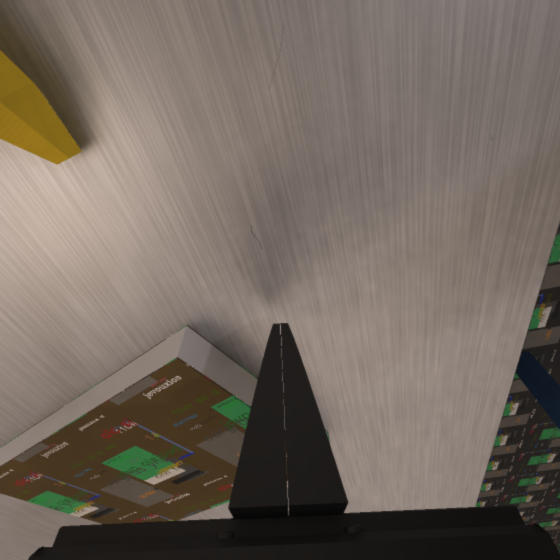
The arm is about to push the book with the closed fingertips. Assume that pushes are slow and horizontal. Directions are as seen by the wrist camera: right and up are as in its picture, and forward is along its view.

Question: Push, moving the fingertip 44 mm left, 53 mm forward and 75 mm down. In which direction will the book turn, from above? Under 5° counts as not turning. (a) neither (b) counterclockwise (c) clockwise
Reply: c
